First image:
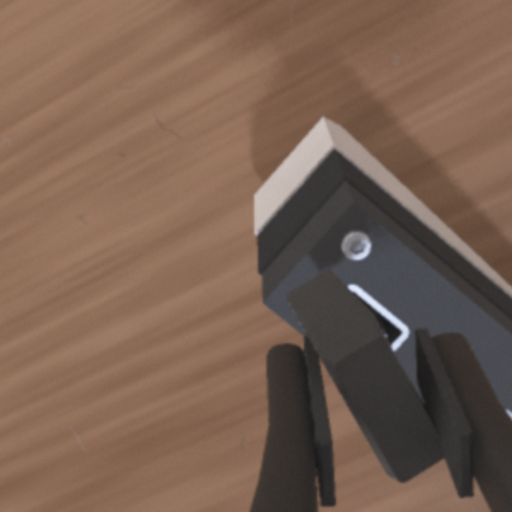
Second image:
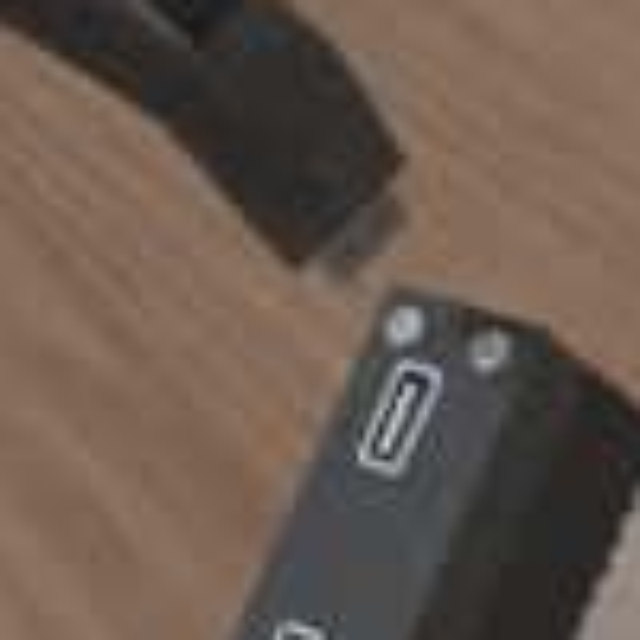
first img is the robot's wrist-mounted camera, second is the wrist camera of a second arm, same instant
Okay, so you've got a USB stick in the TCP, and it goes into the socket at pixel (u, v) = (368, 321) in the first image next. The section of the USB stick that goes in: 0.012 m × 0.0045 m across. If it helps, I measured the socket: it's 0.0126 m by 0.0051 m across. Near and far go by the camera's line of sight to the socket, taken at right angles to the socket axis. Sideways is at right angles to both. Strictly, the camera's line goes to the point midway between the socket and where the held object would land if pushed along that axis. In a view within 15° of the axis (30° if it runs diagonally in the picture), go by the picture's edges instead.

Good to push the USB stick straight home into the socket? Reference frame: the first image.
No. Tilt the USB stick's back end 7° left and 9° to the far side, pivoting on its tip. Roll it 20° counterclockwise, as seen from its back end. Shift the USB stick 6.9 mm right and 12.7 mm to the far side. Then push it straight in.
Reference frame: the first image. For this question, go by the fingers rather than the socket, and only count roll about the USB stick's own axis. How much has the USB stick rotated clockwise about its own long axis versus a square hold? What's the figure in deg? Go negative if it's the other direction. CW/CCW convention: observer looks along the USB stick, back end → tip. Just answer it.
-26
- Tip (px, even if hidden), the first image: (325, 317)
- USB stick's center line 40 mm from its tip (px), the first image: (381, 396)
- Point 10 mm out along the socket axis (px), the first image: (376, 344)
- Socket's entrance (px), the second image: (399, 416)
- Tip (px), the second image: (366, 243)
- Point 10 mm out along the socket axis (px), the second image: (361, 388)
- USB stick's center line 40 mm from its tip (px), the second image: (245, 80)
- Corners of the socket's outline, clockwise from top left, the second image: (404, 368), (435, 377), (395, 466), (364, 455)
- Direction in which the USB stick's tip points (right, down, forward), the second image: [0.19, 0.28, 0.94]
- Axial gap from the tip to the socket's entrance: 23.4 mm
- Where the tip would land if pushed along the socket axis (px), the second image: (455, 319)
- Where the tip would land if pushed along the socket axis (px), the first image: (314, 264)
